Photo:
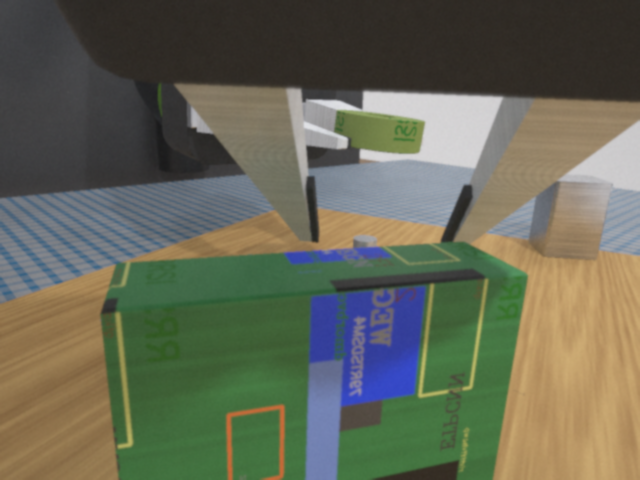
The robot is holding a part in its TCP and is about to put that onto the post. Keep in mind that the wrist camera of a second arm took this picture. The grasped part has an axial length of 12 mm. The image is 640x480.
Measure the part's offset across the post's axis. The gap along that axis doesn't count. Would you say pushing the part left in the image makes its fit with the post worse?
No

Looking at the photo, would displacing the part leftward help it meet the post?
Yes

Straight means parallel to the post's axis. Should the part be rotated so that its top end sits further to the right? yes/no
no
